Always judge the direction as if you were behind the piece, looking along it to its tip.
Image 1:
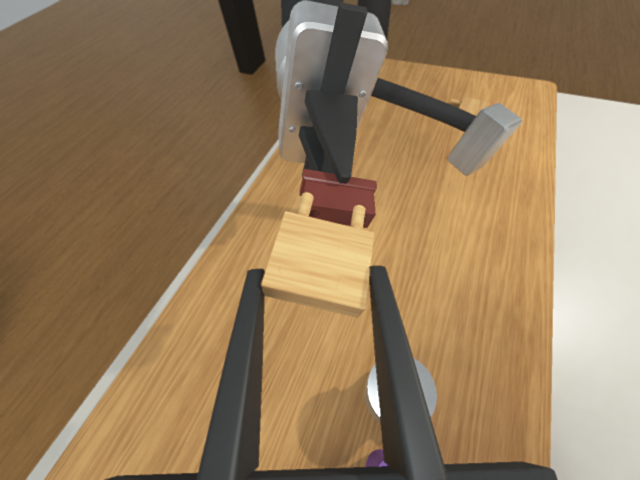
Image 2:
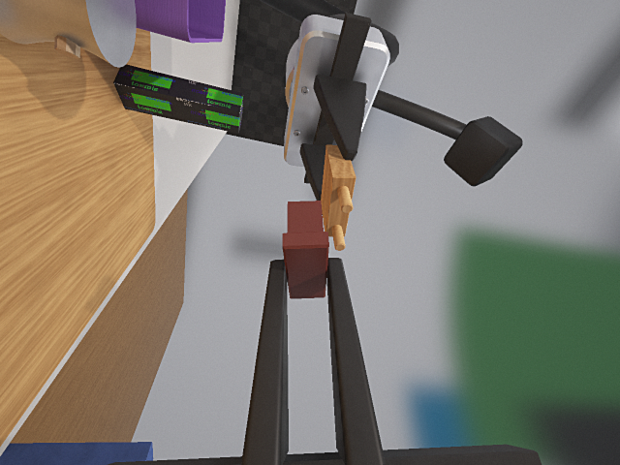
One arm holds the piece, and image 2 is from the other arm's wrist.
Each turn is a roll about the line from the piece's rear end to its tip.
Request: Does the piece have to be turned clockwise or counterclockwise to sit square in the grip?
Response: Counterclockwise
